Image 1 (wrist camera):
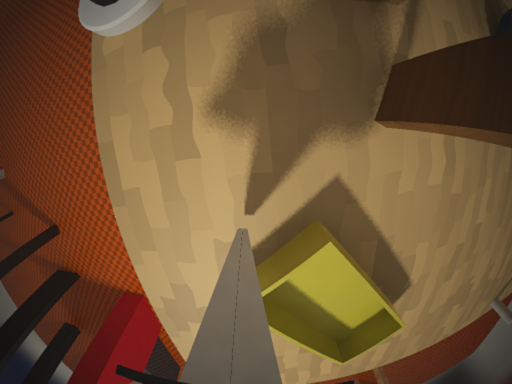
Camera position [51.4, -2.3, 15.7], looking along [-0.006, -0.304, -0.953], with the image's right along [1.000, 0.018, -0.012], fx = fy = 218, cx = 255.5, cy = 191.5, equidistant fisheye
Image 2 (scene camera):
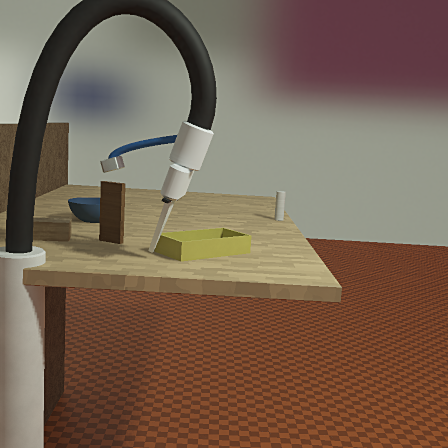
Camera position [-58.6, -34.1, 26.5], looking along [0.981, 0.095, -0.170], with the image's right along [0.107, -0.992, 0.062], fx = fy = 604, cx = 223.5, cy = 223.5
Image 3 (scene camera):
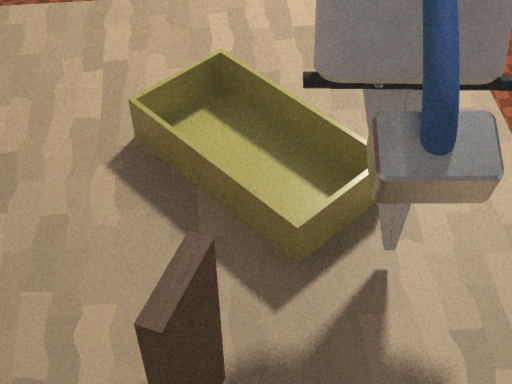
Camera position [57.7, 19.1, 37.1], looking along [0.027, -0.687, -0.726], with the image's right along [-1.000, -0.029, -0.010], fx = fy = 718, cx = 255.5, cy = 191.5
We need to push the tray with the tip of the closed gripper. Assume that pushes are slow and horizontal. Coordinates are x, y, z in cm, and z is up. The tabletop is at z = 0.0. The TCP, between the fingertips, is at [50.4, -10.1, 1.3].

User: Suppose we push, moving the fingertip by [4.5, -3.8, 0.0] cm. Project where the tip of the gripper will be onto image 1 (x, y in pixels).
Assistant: [297, 271]

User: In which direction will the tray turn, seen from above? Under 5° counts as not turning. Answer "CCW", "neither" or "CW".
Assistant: neither
